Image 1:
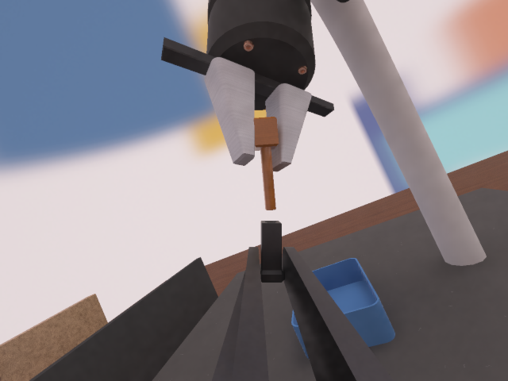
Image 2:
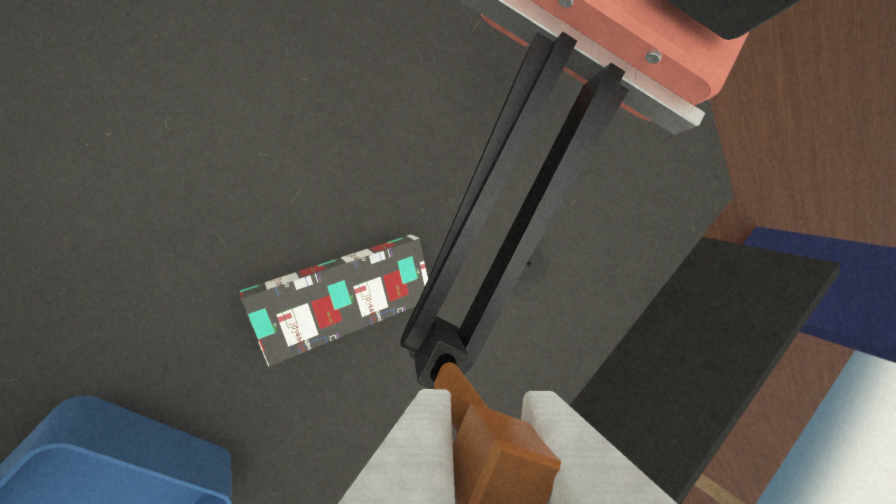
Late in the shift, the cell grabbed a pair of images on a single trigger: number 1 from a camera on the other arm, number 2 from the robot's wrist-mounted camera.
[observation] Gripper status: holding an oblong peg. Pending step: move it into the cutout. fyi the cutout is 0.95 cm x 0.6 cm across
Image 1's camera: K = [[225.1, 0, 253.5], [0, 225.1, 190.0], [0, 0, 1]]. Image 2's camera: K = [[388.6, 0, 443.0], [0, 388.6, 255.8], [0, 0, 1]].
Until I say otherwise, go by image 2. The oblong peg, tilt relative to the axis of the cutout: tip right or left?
left
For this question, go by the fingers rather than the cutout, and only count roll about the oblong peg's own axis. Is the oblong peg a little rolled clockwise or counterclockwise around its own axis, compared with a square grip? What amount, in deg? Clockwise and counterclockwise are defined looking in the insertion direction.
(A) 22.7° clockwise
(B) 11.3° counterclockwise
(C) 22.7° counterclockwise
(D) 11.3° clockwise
A
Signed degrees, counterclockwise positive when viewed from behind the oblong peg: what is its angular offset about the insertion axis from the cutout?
+3.6
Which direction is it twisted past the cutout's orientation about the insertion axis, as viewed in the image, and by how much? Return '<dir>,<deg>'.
counterclockwise,3.6
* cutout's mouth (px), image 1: (270, 221)
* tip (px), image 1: (270, 209)
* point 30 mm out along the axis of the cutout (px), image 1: (270, 166)
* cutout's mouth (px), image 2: (443, 369)
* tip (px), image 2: (446, 378)
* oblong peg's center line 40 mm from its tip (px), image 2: (497, 461)
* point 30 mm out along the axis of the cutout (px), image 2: (459, 419)
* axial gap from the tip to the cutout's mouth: 7 mm
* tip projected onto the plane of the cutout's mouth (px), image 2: (443, 369)
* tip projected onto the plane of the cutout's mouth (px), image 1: (270, 221)
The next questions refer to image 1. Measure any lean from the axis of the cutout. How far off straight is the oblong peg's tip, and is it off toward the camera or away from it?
3.7°, away from the camera
